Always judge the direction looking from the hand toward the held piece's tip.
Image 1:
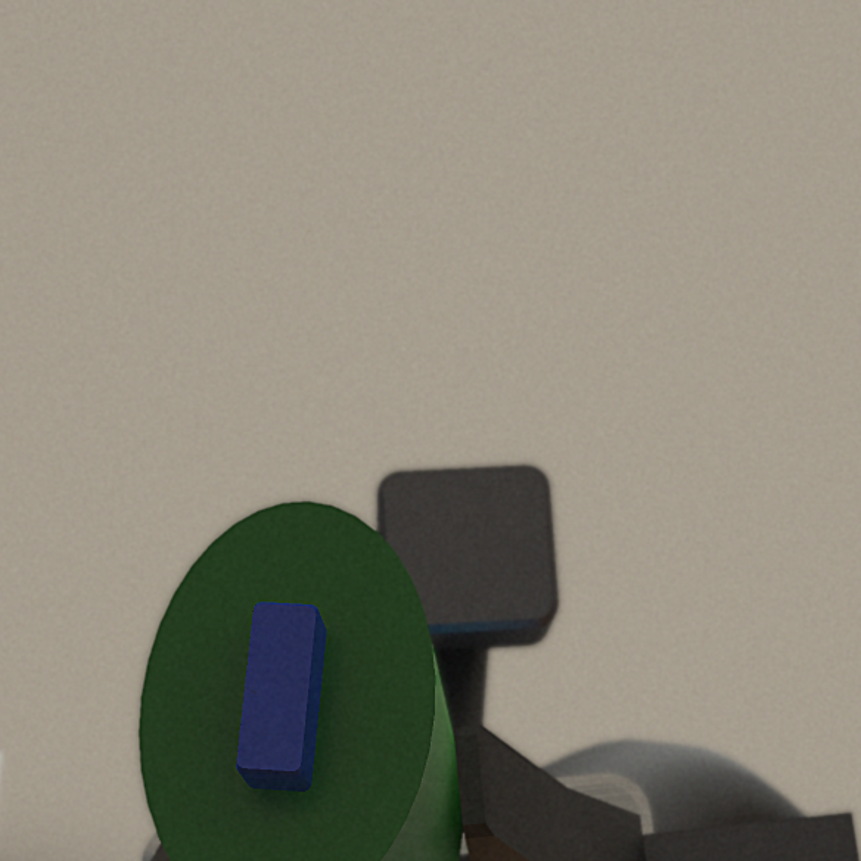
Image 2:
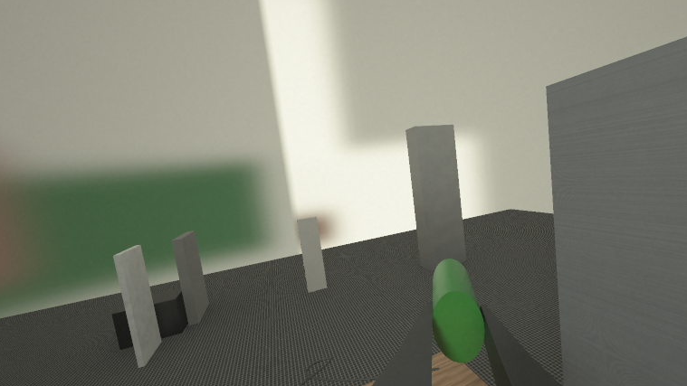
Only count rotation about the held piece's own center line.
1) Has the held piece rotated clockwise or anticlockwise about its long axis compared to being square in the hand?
Anticlockwise
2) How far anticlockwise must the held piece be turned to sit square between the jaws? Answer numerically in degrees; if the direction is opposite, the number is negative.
-9.9
